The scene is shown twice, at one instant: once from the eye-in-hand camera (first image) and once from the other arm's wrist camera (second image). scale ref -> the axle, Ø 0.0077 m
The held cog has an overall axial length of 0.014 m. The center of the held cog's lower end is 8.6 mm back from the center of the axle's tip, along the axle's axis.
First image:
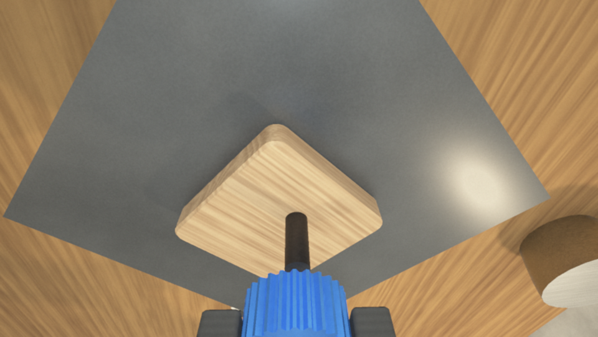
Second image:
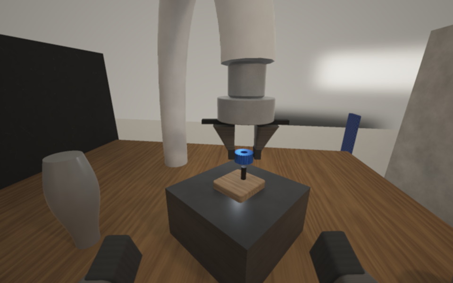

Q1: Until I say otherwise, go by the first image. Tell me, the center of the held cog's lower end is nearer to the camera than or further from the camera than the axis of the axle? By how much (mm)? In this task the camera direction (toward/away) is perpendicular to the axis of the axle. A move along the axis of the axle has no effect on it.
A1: Nearer, 0.1 mm
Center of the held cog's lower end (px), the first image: [295, 297]
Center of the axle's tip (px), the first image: [297, 269]
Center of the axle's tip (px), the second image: [243, 166]
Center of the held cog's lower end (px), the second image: [243, 161]
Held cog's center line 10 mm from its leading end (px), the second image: [243, 154]
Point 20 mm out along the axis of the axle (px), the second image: [244, 153]
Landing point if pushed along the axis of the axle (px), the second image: [243, 166]
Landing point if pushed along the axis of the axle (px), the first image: [295, 269]
